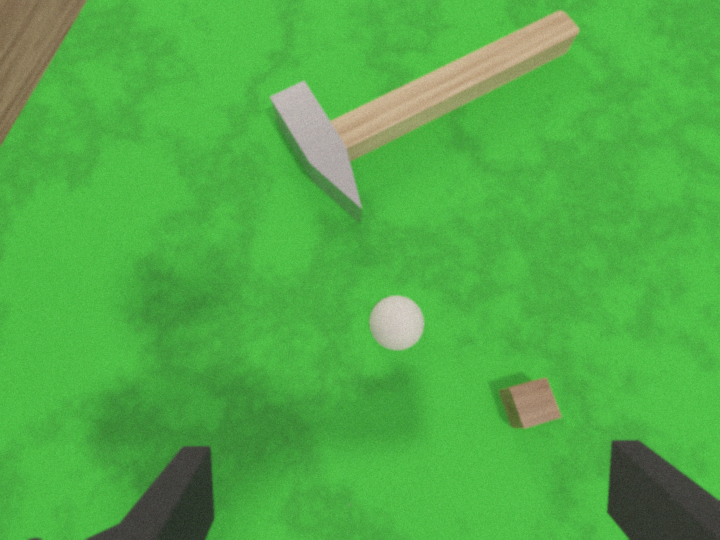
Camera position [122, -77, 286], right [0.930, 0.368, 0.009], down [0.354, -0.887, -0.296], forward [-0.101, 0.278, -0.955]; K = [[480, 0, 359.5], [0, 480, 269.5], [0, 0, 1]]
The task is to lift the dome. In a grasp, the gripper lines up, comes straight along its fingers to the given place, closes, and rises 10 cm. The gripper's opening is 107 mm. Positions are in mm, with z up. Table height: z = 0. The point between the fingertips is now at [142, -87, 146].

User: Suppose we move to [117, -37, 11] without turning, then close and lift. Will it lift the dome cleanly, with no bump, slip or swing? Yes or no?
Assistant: No

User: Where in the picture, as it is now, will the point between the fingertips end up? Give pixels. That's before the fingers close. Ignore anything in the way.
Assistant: [373, 345]

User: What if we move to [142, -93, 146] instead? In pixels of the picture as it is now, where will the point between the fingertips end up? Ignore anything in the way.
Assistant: [403, 505]
